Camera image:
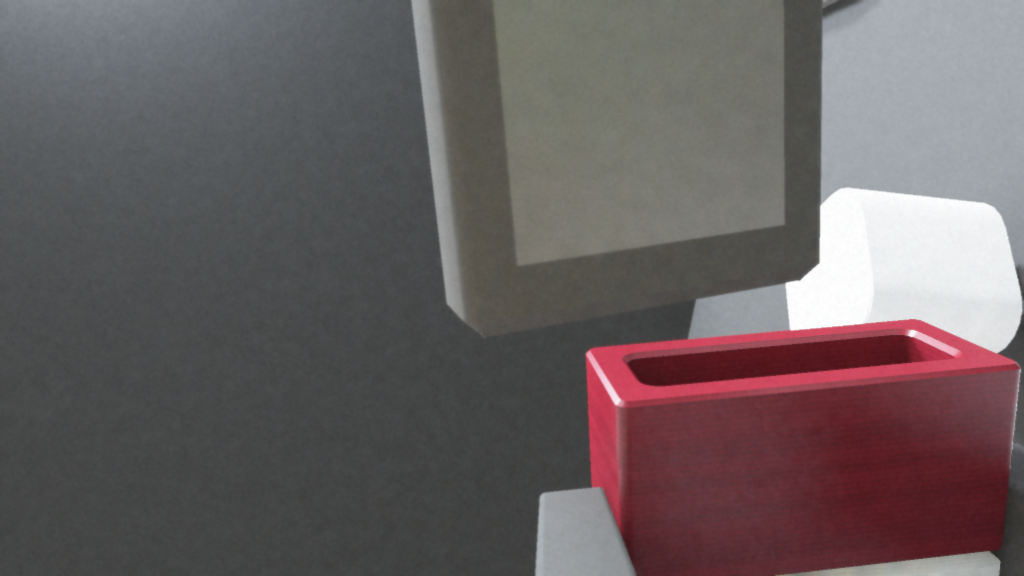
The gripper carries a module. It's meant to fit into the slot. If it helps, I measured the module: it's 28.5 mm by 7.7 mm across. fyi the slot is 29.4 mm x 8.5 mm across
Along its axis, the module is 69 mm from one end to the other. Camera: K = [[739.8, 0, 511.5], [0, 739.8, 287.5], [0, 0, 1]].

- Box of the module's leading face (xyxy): [465, 269, 802, 338]

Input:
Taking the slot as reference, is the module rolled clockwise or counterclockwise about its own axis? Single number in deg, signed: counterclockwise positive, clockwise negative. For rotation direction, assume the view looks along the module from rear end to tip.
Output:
+12

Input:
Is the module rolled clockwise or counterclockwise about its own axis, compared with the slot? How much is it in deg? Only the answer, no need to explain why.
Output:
Counterclockwise, 12°

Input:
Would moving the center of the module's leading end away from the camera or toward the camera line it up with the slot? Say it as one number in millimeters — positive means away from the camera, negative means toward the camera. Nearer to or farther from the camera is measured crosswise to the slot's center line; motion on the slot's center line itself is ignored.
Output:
+15
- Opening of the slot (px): (786, 355)
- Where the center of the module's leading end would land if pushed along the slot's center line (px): (640, 414)
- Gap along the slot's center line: 9 mm
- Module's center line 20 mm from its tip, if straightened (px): (630, 27)
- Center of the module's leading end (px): (637, 300)
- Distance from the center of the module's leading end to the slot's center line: 20 mm
